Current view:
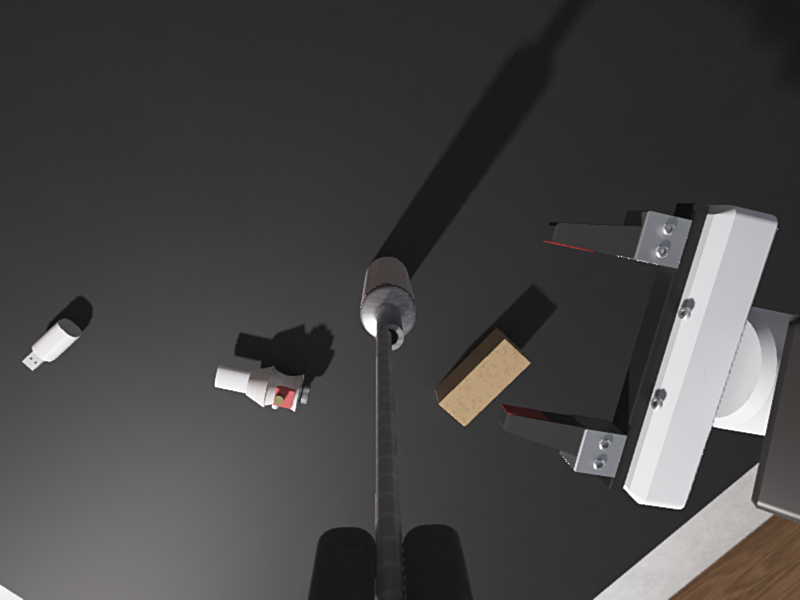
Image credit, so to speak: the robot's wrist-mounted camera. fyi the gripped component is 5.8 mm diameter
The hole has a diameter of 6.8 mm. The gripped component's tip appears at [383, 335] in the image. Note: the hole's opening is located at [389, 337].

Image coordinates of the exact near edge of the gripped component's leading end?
[383, 328]
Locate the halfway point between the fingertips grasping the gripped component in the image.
[389, 543]
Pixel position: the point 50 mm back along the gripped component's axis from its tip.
[385, 414]
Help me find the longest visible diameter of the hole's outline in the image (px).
17 px
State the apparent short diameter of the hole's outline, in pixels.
17 px
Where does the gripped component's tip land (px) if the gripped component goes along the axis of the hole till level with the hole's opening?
[383, 334]
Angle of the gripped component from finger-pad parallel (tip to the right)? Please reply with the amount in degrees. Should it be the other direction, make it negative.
0
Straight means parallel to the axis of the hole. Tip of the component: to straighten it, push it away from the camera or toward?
Away
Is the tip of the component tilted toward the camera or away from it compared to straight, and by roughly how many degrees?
Toward the camera, 10°
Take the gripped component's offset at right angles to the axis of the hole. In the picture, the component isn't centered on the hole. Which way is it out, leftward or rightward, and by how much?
Leftward, 2.3 mm
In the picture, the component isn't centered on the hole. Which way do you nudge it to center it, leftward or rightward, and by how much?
Rightward, 2.3 mm
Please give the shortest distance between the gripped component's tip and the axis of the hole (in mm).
2.6 mm
